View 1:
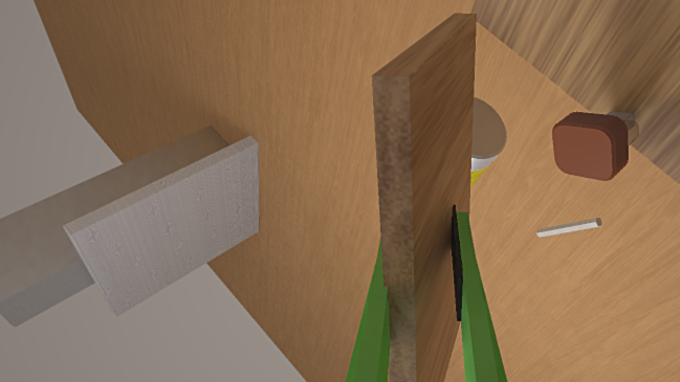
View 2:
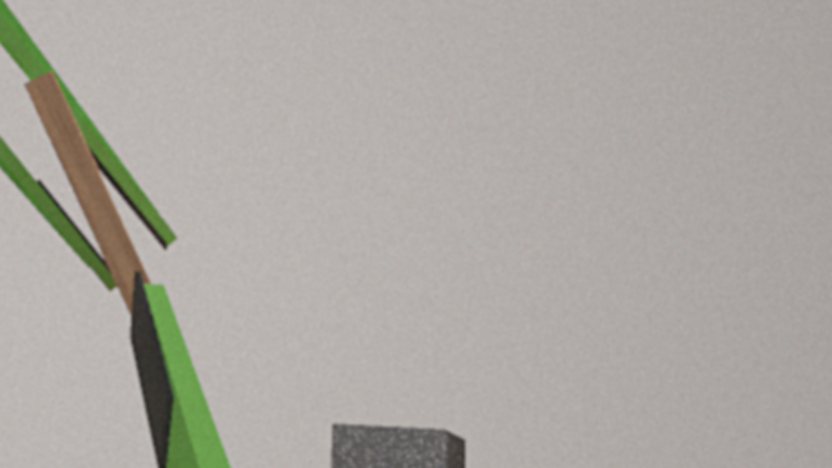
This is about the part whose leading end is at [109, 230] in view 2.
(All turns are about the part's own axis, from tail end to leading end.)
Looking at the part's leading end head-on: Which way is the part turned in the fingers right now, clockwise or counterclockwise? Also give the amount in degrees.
clockwise, 14 deg

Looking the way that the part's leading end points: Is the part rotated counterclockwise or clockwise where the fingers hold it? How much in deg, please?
counterclockwise, 14 deg

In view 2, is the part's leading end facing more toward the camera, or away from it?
toward

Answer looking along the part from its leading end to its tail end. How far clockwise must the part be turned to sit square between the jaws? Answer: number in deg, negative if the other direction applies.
-14

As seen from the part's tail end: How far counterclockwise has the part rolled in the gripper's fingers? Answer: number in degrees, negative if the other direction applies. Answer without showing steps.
14
